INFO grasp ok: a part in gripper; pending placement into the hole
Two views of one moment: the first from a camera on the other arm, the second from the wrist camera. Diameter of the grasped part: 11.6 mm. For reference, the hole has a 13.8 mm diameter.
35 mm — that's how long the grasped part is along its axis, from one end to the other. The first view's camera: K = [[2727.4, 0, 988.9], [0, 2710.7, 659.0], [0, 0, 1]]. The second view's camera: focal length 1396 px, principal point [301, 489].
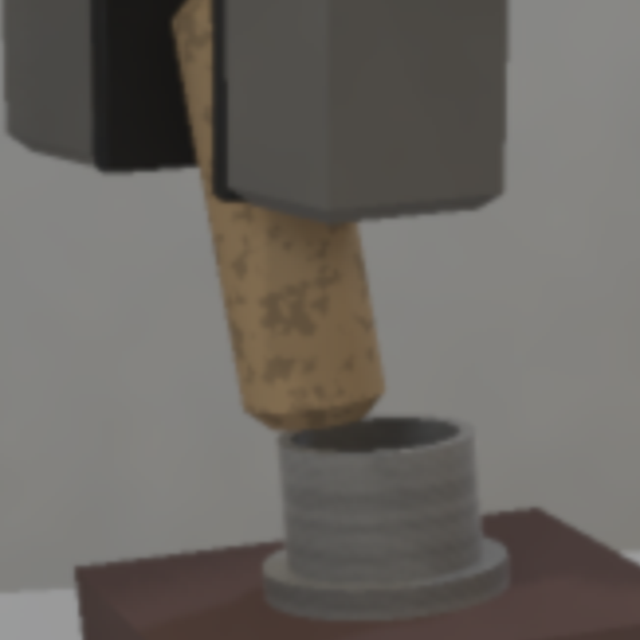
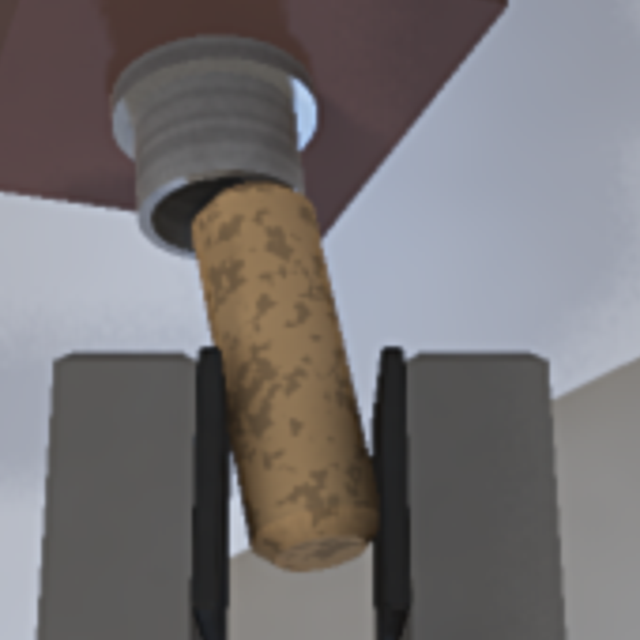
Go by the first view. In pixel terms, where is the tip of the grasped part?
[318, 421]
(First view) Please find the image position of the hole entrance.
[376, 434]
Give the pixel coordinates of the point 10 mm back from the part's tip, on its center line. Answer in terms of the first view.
[298, 301]
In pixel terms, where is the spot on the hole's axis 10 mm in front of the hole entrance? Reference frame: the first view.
[367, 315]
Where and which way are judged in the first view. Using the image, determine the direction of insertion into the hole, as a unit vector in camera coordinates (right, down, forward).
[0.01, 0.96, 0.29]
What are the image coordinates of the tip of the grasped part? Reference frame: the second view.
[250, 207]
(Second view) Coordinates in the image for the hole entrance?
[222, 217]
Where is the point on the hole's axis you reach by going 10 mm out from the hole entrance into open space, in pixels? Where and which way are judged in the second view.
[229, 309]
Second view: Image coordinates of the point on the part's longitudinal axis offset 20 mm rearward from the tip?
[288, 395]
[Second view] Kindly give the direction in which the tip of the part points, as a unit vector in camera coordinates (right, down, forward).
[-0.18, -0.91, 0.38]
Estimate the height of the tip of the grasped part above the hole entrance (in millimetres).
1
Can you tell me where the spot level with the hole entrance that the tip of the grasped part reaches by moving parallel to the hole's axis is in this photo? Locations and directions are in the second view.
[249, 194]
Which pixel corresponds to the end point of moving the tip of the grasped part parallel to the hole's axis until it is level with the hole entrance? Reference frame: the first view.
[320, 438]
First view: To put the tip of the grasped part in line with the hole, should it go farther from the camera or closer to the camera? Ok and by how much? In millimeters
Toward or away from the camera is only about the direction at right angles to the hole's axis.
0 mm
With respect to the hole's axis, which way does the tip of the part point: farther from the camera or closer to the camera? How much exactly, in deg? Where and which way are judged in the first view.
3 degrees closer
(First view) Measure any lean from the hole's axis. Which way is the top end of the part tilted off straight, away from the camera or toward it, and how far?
Away from the camera, 3 degrees
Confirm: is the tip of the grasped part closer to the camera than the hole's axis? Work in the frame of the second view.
yes
